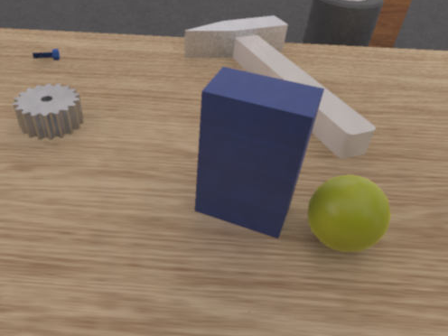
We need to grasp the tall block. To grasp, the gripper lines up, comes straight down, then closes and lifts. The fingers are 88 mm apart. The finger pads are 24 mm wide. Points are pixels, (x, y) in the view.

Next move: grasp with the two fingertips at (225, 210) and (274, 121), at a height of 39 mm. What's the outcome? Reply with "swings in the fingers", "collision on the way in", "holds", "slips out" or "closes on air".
holds
